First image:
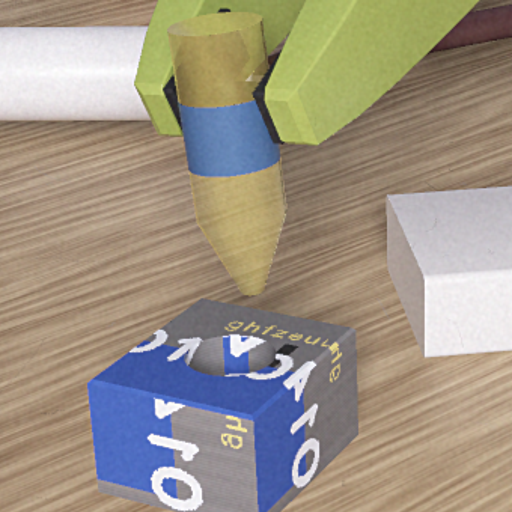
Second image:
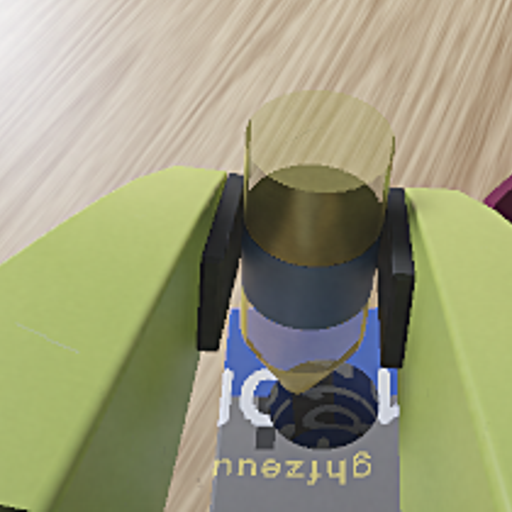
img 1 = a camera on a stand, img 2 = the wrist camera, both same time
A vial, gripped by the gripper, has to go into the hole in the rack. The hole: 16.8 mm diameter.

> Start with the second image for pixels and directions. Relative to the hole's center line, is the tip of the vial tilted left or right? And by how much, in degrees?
Left, 6°
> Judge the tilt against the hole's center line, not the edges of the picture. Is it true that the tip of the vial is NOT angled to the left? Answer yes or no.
no
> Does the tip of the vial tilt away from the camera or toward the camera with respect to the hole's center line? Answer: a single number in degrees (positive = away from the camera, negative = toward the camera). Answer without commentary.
1
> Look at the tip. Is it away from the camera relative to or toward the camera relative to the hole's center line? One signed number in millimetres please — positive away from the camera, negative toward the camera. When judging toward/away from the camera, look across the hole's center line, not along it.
-3.4
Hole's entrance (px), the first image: (230, 355)
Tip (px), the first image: (252, 291)
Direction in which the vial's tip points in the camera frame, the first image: [0.11, 0.89, 0.44]
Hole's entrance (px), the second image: (323, 403)
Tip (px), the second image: (297, 381)
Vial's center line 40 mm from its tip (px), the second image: (315, 191)
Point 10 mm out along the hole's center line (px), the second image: (321, 367)
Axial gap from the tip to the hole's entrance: 11.8 mm
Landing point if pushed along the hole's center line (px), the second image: (300, 423)
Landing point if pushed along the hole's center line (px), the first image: (255, 350)
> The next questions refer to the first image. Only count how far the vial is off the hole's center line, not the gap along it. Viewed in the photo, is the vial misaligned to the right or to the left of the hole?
Right
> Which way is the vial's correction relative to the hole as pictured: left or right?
Left
